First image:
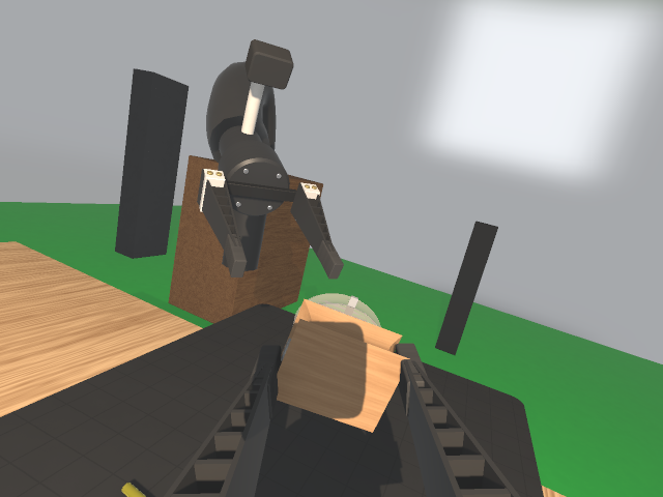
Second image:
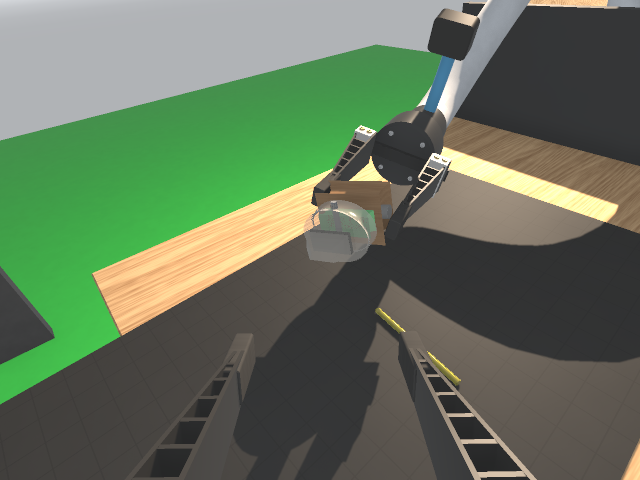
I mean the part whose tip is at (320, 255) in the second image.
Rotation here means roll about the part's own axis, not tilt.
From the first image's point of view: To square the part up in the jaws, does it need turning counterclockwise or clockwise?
counterclockwise
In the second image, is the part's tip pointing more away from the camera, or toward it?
toward
